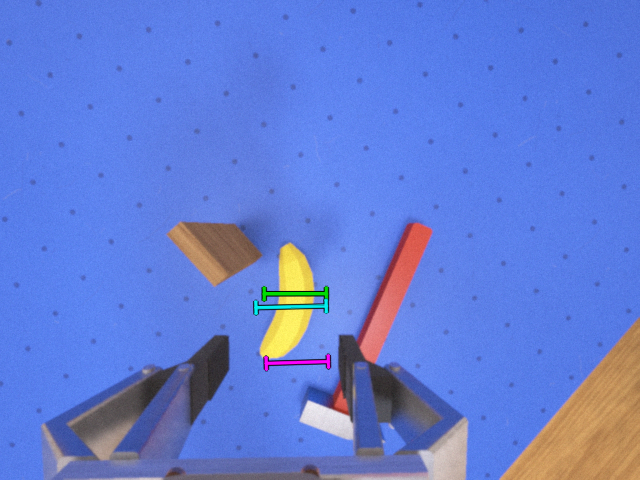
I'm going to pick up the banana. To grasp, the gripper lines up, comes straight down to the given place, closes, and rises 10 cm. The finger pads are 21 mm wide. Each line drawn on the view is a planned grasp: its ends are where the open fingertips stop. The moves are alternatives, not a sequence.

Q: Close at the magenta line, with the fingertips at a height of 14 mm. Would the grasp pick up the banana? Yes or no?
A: No

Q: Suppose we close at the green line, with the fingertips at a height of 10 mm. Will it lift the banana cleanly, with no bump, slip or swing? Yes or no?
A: Yes
